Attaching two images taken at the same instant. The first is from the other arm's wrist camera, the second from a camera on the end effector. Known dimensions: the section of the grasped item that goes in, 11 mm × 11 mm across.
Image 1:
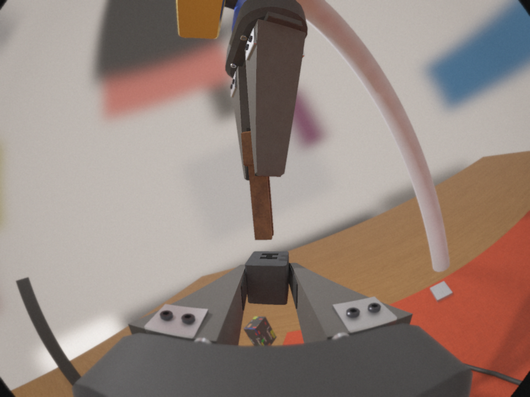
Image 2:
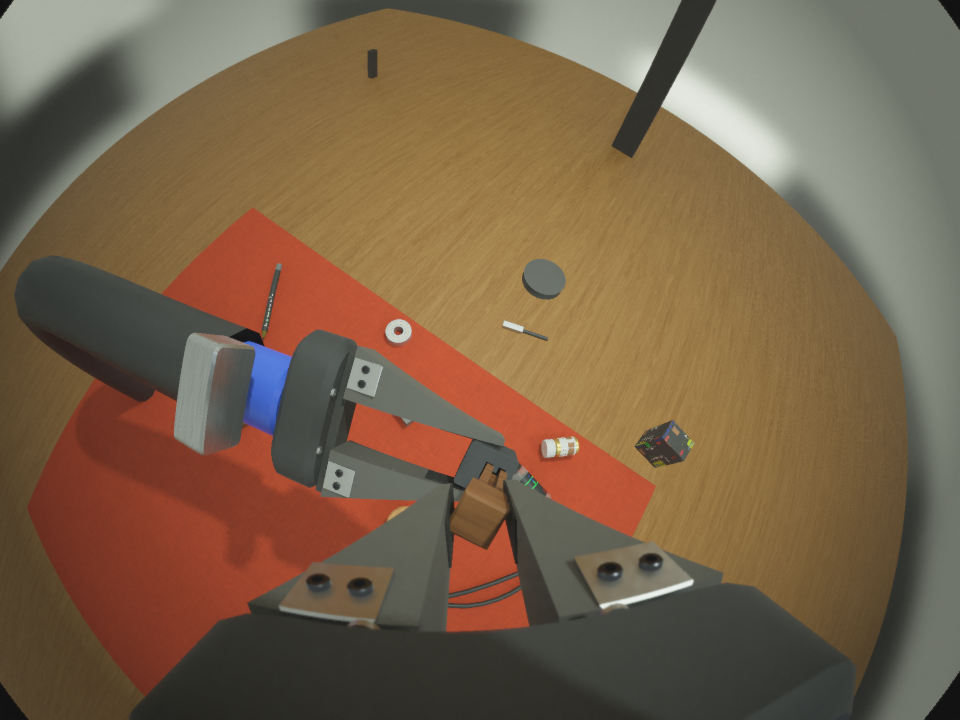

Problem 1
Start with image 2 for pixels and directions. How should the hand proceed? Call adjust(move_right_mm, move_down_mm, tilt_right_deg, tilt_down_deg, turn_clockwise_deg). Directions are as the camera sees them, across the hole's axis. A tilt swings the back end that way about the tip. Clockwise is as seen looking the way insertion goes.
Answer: adjust(-0.6, 2.5, 4, 3, -1)
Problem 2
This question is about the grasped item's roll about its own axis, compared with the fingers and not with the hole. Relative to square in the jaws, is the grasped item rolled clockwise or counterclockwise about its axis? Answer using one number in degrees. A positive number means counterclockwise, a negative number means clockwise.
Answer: -30
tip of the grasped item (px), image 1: (264, 237)
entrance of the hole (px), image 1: (269, 256)
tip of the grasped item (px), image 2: (492, 477)
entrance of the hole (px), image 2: (491, 475)
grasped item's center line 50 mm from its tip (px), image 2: (482, 505)
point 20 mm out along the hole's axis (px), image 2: (491, 486)
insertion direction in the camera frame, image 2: [0.05, 0.08, 1.00]
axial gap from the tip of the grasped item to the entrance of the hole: 13.6 mm
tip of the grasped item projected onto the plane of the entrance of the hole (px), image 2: (492, 470)
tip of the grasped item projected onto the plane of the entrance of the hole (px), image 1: (265, 256)
